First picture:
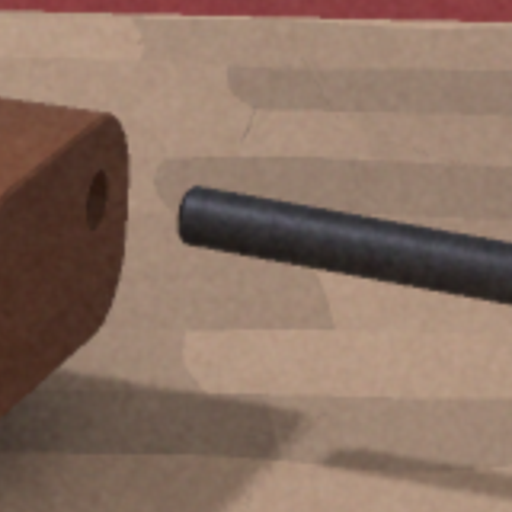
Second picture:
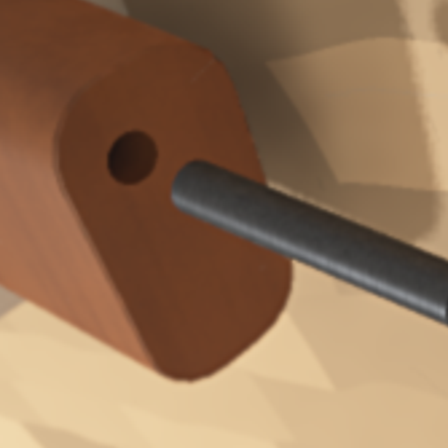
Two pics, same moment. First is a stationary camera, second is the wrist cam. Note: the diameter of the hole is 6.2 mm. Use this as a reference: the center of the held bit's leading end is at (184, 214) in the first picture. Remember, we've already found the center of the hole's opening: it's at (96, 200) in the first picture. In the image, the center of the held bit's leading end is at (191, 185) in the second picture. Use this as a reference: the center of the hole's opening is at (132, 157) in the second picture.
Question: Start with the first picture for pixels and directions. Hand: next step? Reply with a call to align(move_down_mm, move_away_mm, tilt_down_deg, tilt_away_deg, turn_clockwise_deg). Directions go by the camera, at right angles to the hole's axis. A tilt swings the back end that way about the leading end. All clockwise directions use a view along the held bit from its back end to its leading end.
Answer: align(0.0, 0.0, -2, -1, 0)
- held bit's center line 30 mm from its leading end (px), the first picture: (486, 269)
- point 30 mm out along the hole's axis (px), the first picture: (393, 245)
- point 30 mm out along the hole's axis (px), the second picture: (338, 254)
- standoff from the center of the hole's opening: 9.1 mm
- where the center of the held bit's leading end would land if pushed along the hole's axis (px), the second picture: (133, 157)
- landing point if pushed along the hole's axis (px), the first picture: (96, 200)
